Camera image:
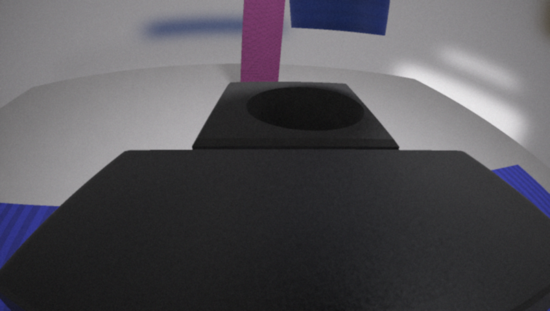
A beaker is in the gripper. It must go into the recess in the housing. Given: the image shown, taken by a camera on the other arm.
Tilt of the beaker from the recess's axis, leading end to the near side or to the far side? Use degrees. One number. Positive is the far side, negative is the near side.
-2

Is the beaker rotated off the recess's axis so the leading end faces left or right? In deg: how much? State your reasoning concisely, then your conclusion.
Leading end at [338, 30]
10 mm back along its center line: [339, 7]
If it were straight, that would be at [339, 7]
The difference has a component of 0.3 px left
At about 2.41 px/mm, that's 0.3 / 2.41 = 0.1 mm
Its rear end leans asin(0.1 / 10) = 1° that way, so its leading end points right
Answer: 1° right

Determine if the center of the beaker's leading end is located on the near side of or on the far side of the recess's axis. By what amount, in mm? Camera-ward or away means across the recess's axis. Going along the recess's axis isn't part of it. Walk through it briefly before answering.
Leading end at [338, 30], recess at [305, 103]
Gap along the axis ≈ 28.5 mm
Pushed straight in, it lands at [333, 92]
Its miss has a component of 13.8 px to the far side
Scale that way ≈ 0.76 px/mm
Offset = 13.8 / 0.76 = 18.2 mm
Answer: 18.2 mm to the far side

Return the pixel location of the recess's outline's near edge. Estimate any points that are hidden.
[299, 129]

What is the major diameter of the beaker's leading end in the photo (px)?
94

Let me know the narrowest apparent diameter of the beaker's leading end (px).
2

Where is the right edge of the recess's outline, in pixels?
[364, 110]

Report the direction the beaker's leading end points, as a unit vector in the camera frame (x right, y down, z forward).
[0.00, 0.86, 0.51]

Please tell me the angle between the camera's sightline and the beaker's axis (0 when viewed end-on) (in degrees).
89

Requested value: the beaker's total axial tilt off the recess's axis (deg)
2
